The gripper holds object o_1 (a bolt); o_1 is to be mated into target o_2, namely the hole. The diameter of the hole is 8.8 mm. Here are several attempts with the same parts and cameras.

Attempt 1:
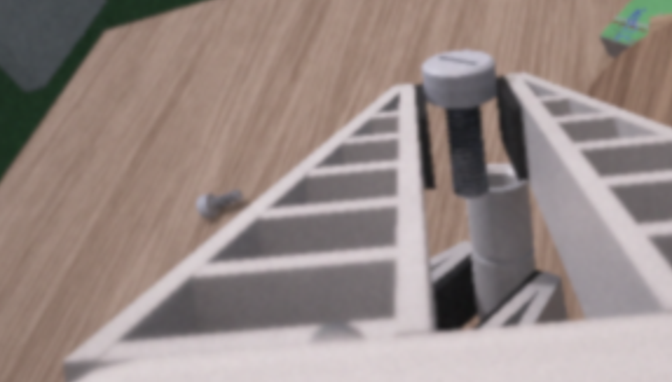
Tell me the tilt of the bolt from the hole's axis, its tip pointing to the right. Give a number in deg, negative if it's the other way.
0
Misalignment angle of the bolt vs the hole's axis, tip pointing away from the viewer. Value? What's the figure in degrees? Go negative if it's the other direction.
0
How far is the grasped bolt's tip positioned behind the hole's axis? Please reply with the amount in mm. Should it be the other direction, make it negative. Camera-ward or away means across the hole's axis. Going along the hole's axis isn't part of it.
-10.1

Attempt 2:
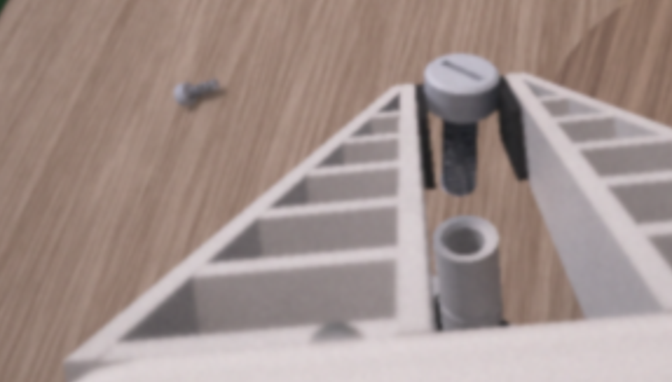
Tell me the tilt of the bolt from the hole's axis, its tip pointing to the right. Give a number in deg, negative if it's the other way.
-6
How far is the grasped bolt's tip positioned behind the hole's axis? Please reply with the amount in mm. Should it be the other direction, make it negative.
4.4

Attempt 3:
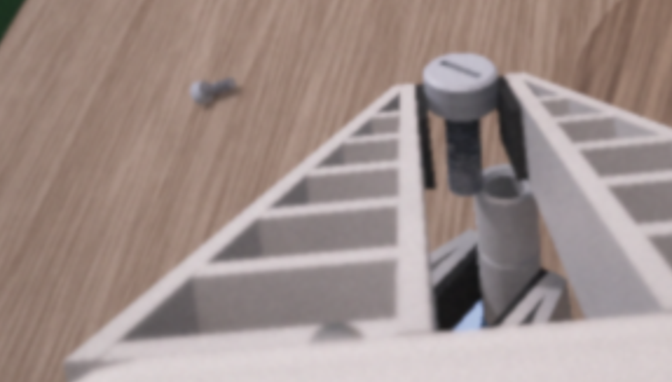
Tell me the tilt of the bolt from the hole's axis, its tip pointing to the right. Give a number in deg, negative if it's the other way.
-2
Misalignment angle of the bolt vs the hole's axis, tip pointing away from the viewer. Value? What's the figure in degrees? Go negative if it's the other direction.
0
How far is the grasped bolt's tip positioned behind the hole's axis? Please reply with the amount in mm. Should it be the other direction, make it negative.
-4.4

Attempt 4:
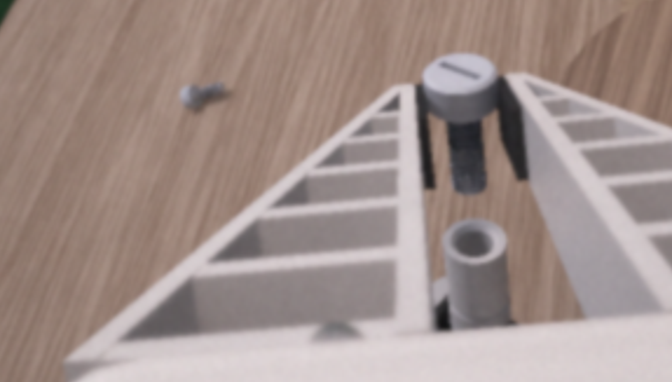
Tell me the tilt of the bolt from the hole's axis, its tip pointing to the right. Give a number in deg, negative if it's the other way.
0
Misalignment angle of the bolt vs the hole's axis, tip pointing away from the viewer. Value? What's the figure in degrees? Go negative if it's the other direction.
0
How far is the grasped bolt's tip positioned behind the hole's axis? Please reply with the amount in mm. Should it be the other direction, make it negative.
0.0

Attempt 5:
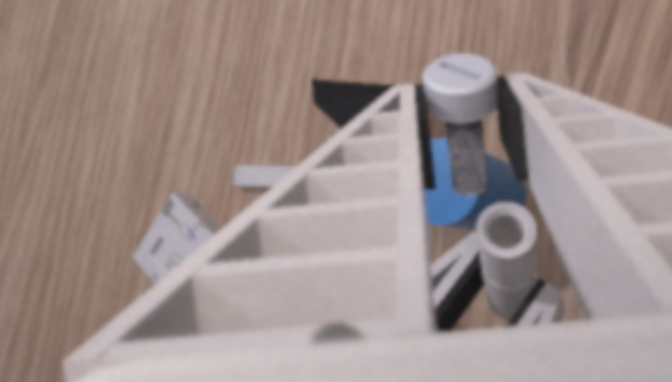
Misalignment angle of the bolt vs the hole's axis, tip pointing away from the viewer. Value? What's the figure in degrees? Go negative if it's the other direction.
-21
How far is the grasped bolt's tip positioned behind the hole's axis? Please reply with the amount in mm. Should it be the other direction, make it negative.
-2.1

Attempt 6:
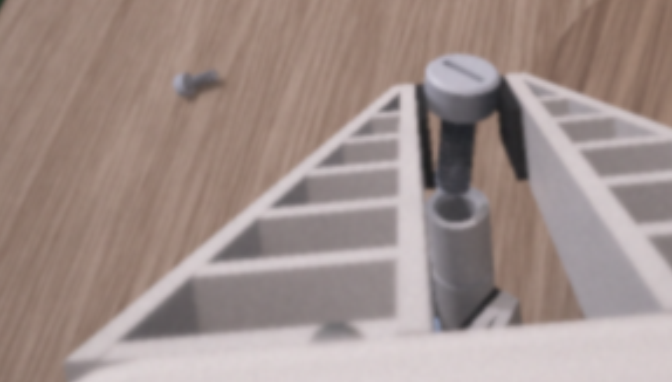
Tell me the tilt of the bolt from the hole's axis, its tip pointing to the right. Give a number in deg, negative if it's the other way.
-9
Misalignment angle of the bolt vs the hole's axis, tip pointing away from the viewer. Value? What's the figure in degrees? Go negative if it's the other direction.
0
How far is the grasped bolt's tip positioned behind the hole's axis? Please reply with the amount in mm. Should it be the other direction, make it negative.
-1.6

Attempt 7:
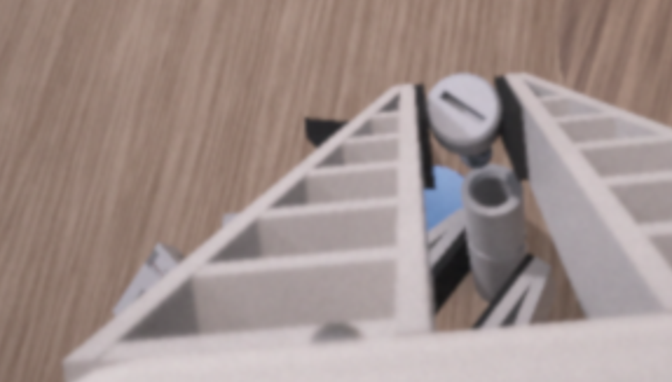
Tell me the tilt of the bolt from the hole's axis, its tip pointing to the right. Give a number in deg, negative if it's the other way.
3
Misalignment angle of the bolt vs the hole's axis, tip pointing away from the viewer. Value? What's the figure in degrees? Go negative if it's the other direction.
22
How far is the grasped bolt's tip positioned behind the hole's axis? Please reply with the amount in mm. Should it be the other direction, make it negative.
4.0

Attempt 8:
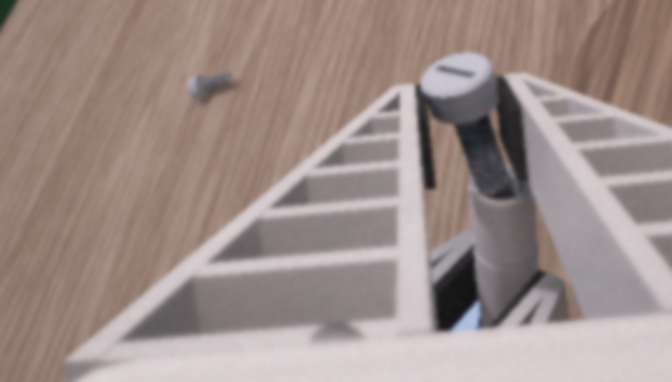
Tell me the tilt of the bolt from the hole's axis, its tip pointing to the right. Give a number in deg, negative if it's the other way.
12
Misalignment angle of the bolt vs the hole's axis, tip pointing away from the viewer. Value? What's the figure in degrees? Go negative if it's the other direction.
2
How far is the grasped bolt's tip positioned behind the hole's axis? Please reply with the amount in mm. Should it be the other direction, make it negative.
-0.3
